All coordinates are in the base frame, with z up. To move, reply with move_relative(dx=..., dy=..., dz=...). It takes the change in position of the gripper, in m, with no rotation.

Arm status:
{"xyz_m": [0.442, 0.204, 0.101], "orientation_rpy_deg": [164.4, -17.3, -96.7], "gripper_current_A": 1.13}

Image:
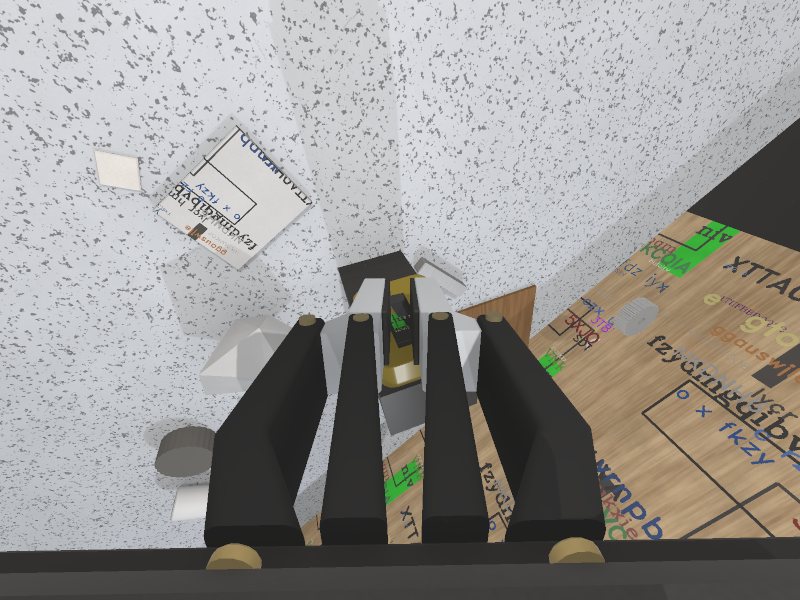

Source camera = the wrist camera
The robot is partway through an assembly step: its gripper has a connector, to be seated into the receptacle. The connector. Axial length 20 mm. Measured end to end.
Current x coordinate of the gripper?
0.442

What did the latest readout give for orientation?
[164.4, -17.3, -96.7]
